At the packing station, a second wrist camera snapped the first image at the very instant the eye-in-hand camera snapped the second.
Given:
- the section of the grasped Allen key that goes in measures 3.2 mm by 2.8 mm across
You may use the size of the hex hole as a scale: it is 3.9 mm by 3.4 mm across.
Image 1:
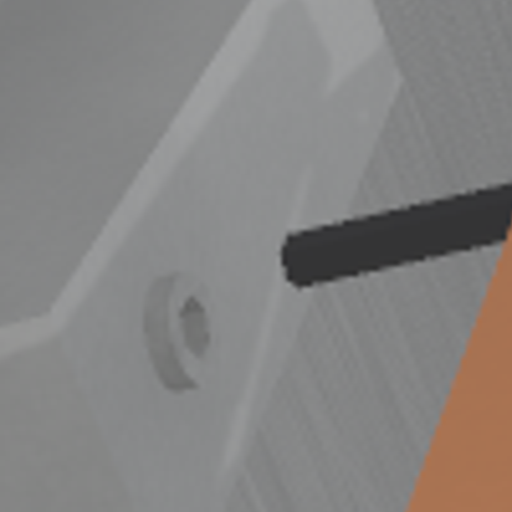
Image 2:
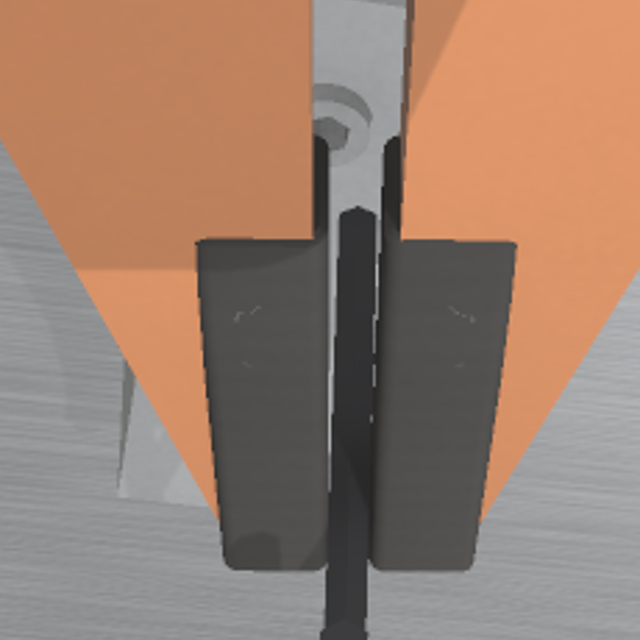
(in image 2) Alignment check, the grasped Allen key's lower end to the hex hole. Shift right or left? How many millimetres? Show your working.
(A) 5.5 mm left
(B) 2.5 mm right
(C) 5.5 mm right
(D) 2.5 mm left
Tip at [358, 219], hex hole at [324, 135]
Gap along the axis ≈ 6.9 mm
Pushed straight in, it lands at [358, 140]
Its miss has a component of 34.0 px right
Scale that way ≈ 13.76 px/mm
Offset = 34.0 / 13.76 = 2.5 mm
So: D
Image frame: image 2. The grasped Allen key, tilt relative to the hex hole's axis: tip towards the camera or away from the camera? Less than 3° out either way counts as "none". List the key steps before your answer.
Tip at [358, 219]
30 mm back along its center line: [346, 591]
If it were straight, that would be at [356, 594]
The difference has a component of 3.4 px towards the camera
At about 7.25 px/mm, that's 3.4 / 7.25 = 0.5 mm
Its rear end leans asin(0.5 / 30) = 1° that way, so its tip points away from the camera
So: none
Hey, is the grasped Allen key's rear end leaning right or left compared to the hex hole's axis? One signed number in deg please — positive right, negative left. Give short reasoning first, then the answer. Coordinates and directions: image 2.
Tip at [358, 219]
30 mm back along its center line: [346, 591]
If it were straight, that would be at [356, 594]
The difference has a component of 10.5 px left
At about 15.0 px/mm, that's 10.5 / 15.0 = 0.7 mm
Its rear end leans asin(0.7 / 30) = 1° that way, so its tip points right
So: -1
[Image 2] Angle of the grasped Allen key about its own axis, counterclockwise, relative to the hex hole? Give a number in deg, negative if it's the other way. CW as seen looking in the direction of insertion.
11
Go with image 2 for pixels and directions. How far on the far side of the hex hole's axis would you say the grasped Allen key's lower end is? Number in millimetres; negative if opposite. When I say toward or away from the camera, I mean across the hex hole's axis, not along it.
0.5
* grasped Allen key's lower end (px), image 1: [289, 262]
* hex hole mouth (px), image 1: [195, 327]
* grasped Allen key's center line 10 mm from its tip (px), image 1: [453, 224]
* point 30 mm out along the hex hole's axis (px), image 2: [320, 499]
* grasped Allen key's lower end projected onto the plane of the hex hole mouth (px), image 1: [180, 290]
